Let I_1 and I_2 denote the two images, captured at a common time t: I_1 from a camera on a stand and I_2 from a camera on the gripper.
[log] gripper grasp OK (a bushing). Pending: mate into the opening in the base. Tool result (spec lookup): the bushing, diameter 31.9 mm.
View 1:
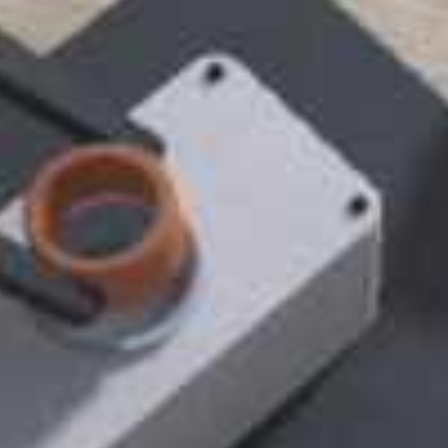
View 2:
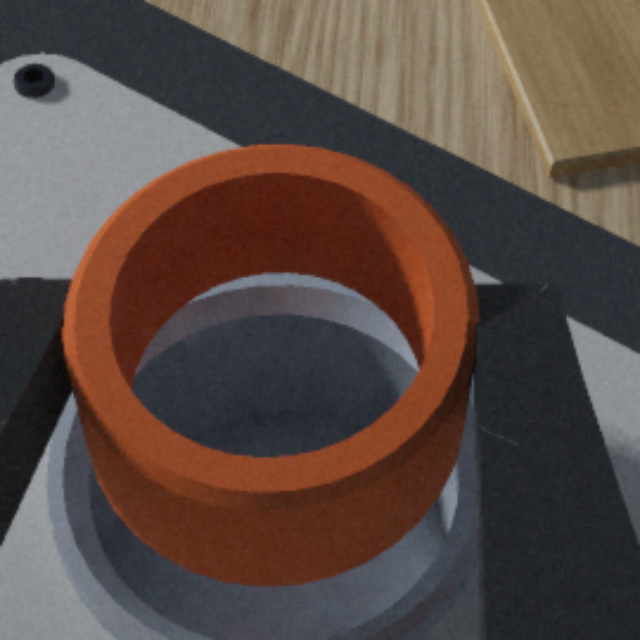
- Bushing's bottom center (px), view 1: (109, 246)
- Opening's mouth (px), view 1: (110, 266)
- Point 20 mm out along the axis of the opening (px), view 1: (106, 218)
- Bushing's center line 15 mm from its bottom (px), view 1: (99, 208)
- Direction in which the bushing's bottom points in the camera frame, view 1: [0.07, 0.64, 0.77]
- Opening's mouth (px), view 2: (275, 455)
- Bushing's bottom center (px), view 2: (277, 399)
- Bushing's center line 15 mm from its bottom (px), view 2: (273, 310)
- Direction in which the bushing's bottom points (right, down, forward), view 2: [-0.05, 0.63, 0.77]
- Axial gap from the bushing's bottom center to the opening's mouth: 9 mm
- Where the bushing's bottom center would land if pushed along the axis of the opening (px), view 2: (277, 453)
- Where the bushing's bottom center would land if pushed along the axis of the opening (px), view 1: (111, 266)
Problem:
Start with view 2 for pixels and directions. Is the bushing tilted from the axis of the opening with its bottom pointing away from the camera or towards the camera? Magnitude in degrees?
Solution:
Away, 5°
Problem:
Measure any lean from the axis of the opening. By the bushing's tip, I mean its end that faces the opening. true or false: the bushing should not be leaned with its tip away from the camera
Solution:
true
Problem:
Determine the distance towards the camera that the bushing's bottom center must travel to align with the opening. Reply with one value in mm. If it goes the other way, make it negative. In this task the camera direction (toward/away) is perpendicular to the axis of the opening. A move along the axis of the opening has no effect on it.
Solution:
0
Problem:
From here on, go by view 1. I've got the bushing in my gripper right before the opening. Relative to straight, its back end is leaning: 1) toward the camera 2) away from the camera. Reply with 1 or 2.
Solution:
2
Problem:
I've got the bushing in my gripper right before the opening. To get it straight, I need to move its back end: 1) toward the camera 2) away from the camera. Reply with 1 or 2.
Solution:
1
